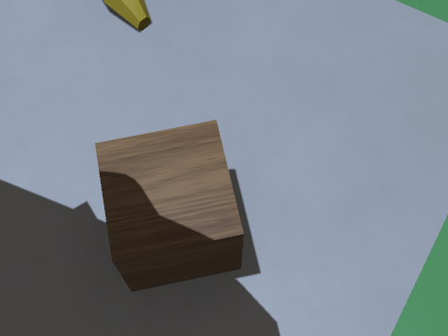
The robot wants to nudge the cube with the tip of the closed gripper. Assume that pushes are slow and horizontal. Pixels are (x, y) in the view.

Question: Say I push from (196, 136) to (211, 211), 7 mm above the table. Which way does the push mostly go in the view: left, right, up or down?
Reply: down

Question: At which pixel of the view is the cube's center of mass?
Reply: (172, 209)

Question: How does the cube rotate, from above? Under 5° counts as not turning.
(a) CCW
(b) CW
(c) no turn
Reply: b
